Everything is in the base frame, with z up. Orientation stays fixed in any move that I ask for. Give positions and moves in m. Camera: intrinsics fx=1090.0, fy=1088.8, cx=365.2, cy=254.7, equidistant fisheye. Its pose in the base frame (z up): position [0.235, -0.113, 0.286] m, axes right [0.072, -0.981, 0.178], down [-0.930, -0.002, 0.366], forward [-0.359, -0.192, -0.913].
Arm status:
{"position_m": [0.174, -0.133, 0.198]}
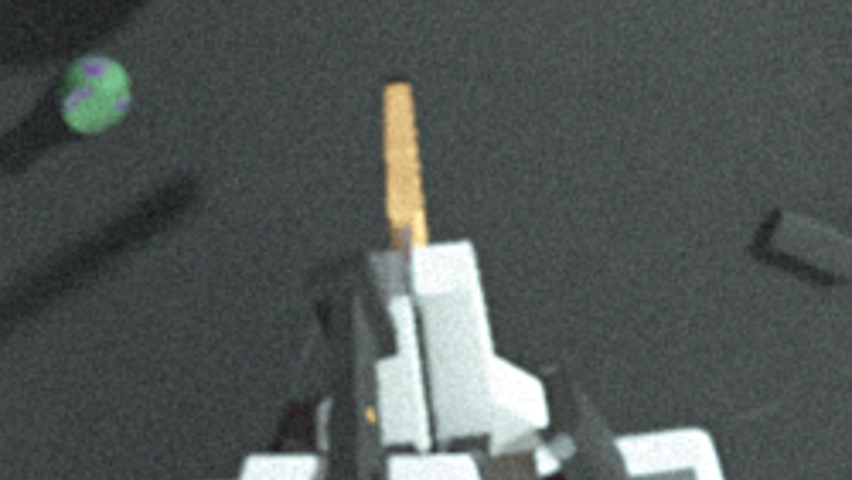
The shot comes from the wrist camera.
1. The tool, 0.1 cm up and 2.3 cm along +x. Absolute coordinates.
[0.197, -0.133, 0.199]

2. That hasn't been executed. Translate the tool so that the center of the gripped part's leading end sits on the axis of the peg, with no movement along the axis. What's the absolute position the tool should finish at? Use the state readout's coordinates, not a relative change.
[0.176, -0.141, 0.200]
